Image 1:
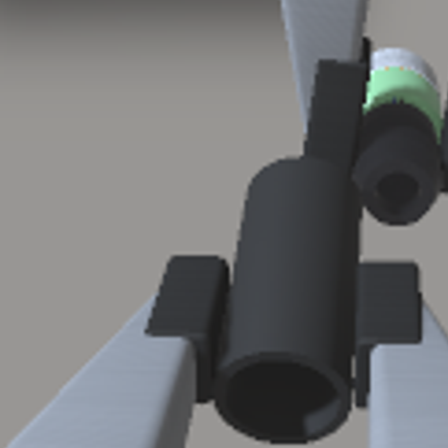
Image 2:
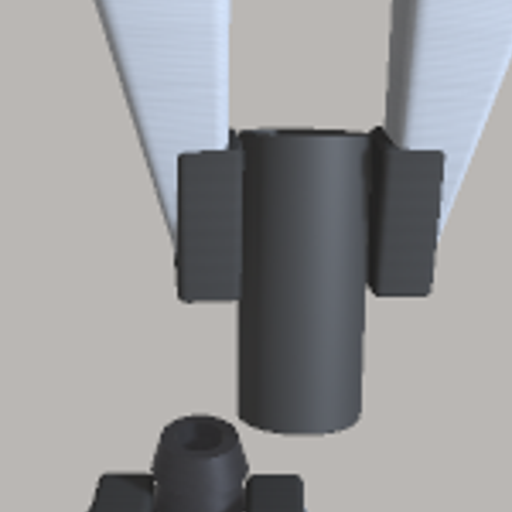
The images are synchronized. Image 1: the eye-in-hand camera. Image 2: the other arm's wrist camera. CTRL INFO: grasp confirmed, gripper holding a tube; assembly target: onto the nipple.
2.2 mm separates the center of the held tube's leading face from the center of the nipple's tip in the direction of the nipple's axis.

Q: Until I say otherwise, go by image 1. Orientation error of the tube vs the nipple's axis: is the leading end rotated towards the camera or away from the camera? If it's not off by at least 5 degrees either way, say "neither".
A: towards
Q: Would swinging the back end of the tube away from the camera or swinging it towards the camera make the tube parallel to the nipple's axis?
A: towards
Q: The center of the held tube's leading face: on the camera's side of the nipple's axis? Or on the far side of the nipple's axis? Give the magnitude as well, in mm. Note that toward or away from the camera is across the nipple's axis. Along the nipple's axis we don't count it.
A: far side, 1 mm
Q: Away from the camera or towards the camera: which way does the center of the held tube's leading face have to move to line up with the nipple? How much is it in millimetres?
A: towards, 1 mm
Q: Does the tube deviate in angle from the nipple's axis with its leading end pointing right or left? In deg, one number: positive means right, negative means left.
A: +1
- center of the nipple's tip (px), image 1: [398, 193]
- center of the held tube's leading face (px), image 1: [304, 202]
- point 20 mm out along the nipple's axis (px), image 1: [400, 254]
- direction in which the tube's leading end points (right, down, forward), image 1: [0.06, -0.64, 0.76]
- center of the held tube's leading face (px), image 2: [298, 415]
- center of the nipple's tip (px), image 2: [199, 436]
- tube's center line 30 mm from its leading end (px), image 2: [303, 196]
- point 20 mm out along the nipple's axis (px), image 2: [198, 305]
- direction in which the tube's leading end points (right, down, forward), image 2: [-0.01, 0.94, 0.34]
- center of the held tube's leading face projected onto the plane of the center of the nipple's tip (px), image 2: [297, 429]
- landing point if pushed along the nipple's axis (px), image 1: [305, 196]
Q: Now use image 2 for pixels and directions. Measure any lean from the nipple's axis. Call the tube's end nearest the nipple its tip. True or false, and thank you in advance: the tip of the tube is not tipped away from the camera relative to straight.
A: True
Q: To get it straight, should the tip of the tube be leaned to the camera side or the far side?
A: Lean it 15° to the far side.
